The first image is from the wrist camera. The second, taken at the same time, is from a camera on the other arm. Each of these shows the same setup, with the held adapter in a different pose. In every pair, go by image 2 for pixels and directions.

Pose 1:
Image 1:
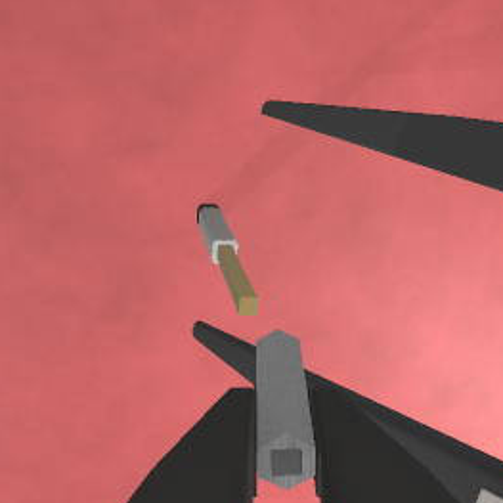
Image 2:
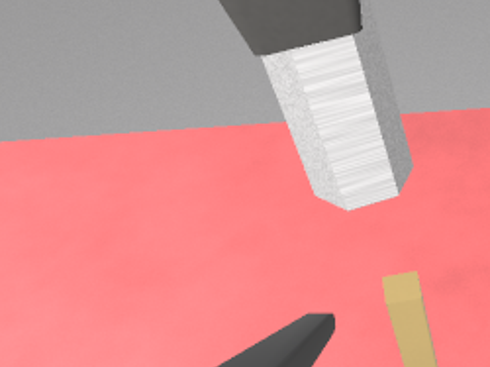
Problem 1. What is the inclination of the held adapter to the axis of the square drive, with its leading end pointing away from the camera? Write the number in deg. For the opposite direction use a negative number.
-11.2

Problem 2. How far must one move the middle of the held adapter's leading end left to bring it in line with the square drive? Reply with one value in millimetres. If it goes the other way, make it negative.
-1

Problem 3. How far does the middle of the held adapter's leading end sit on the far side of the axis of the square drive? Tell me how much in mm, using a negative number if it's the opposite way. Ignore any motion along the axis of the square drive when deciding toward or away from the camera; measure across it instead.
-4

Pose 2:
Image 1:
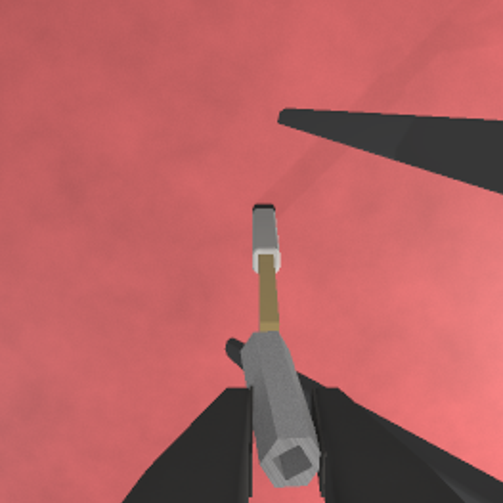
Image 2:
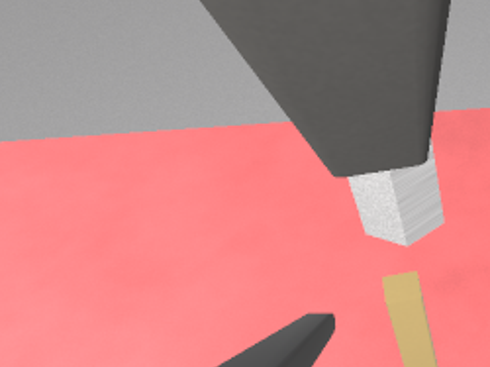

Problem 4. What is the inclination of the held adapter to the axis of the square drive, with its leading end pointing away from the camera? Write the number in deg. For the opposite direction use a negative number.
+6.7

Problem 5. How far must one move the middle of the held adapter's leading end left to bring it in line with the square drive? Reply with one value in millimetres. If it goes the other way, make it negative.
+3

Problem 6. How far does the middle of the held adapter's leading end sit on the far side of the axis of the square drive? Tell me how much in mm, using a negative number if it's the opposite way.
+2
